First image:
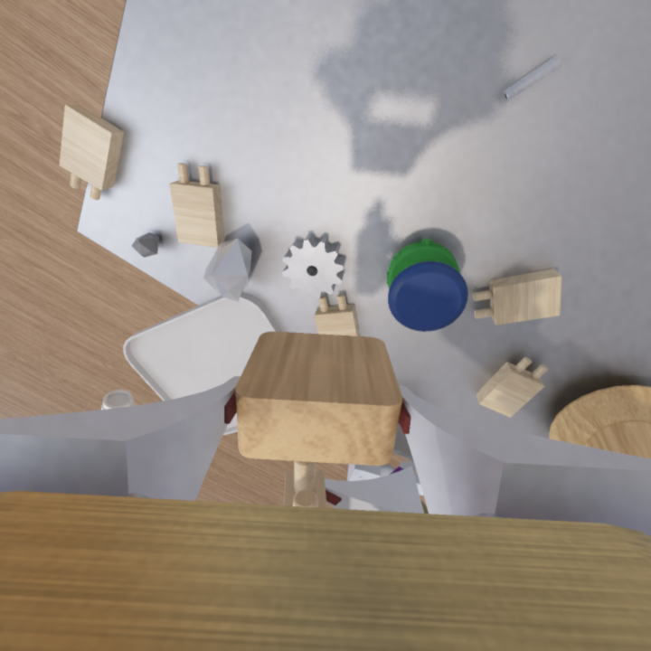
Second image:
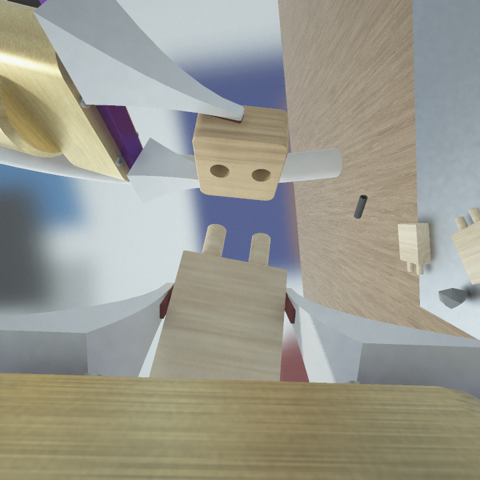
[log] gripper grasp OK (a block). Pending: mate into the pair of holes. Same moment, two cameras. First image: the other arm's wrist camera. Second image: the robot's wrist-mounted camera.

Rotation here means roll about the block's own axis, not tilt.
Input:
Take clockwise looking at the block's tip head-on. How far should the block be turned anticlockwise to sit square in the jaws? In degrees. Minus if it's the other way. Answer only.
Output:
-5
